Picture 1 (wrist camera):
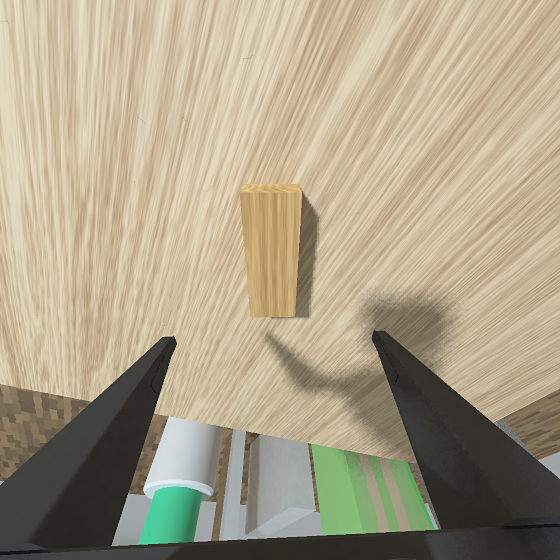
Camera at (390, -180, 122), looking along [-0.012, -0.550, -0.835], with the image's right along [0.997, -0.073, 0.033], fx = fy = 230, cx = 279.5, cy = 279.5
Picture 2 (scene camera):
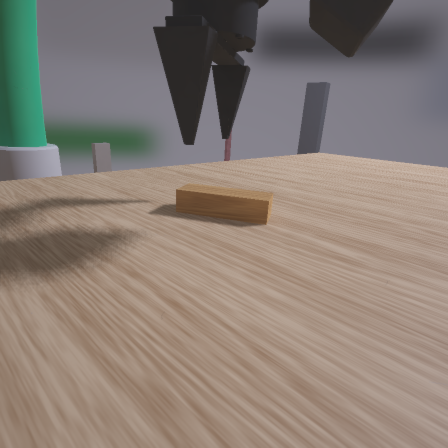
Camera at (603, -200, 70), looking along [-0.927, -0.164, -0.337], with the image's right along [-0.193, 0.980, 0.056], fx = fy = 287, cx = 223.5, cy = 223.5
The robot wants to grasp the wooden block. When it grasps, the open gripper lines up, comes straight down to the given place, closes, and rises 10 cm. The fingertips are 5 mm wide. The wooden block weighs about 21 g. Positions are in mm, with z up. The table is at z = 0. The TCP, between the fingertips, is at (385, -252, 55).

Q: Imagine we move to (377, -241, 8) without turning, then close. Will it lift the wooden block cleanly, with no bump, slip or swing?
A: Yes.
